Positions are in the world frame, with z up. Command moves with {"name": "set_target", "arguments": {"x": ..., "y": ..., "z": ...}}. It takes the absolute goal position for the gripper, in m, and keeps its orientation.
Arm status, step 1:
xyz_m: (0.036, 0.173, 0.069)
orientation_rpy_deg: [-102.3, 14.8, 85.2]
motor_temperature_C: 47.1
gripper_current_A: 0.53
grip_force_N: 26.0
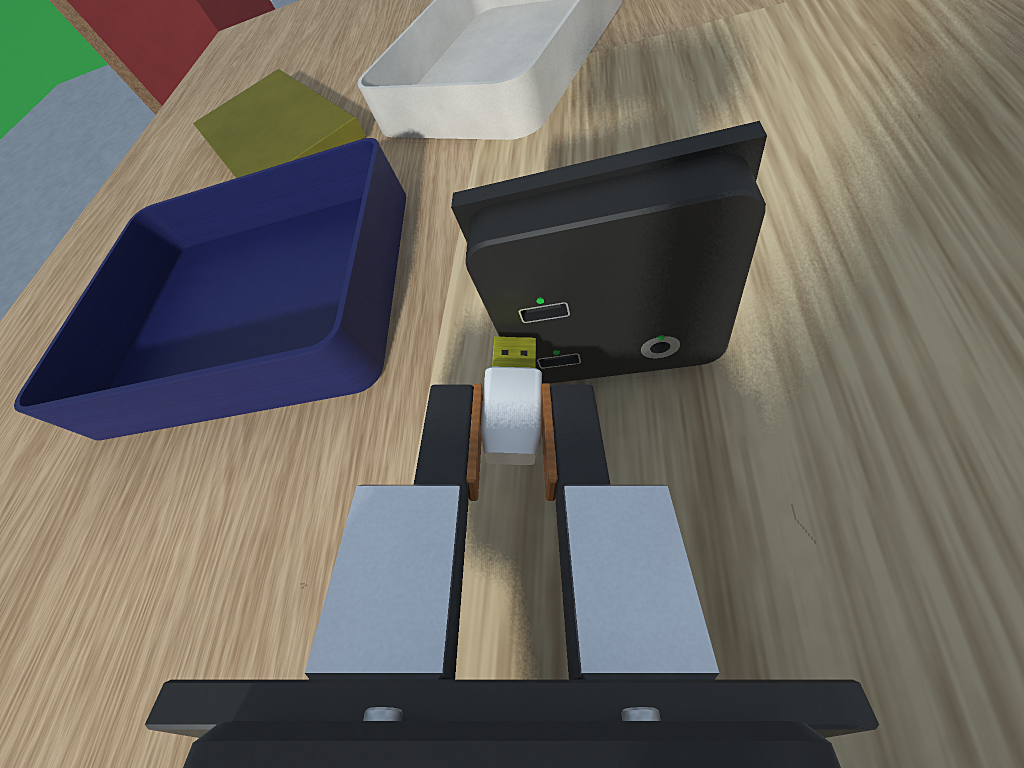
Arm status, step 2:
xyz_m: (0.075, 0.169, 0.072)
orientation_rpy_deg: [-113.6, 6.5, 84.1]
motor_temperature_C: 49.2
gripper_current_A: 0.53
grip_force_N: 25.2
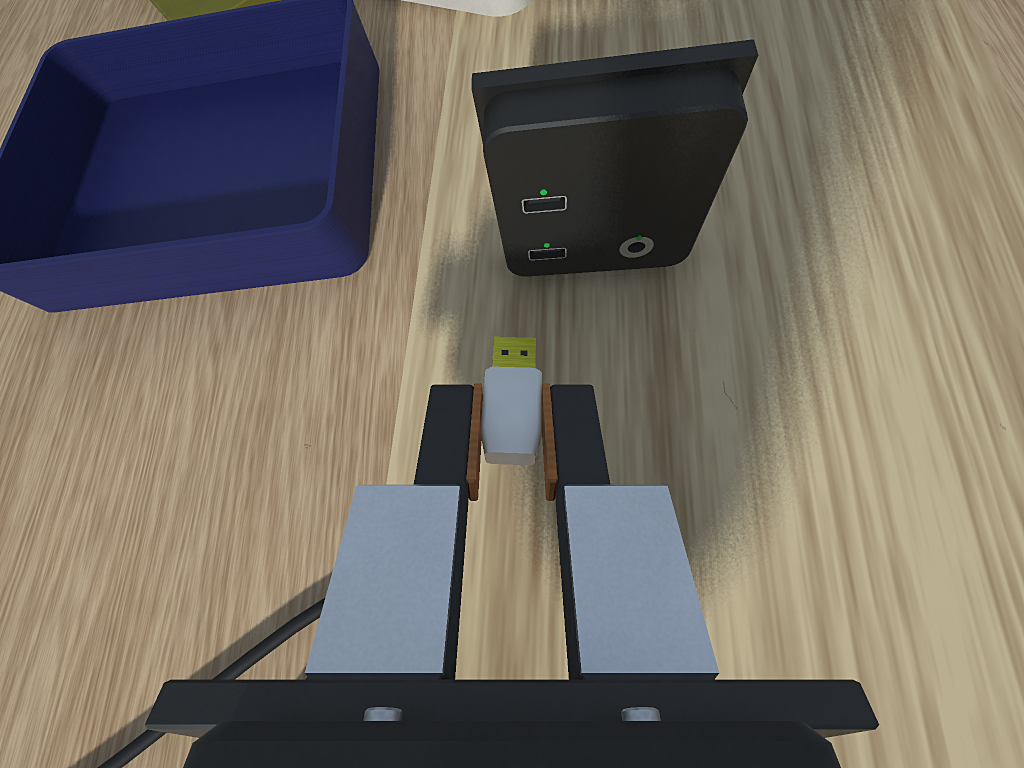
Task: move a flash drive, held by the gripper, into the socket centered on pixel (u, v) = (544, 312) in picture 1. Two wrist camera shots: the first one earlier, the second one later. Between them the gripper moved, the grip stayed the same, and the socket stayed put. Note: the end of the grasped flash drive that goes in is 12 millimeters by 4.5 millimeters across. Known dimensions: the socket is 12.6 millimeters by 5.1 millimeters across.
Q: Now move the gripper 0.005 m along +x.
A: {"name": "set_target", "arguments": {"x": 0.080, "y": 0.169, "z": 0.072}}
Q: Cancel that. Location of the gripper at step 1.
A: (0.036, 0.173, 0.069)
